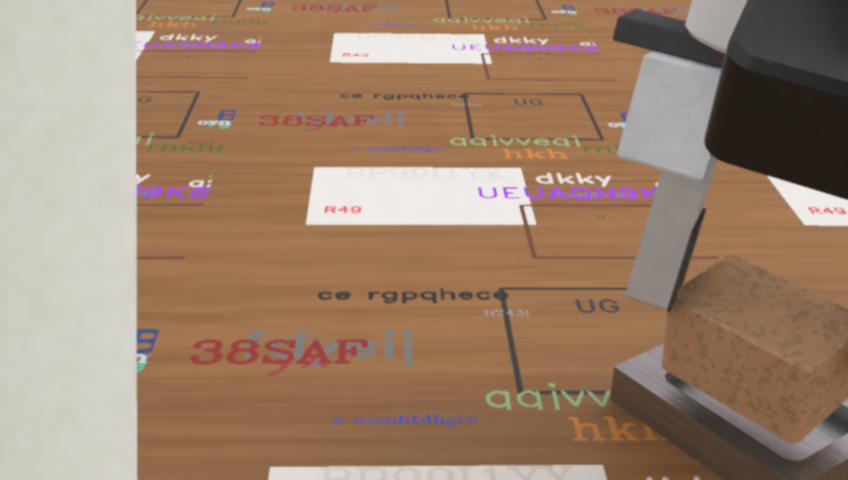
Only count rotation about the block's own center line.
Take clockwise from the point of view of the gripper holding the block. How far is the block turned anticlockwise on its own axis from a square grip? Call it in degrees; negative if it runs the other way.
-25

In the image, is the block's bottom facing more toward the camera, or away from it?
away

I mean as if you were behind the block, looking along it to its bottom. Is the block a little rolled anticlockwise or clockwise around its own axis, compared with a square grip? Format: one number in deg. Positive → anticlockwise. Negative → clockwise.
-25

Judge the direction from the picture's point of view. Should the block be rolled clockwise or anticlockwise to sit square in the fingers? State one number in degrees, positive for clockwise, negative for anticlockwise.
-25
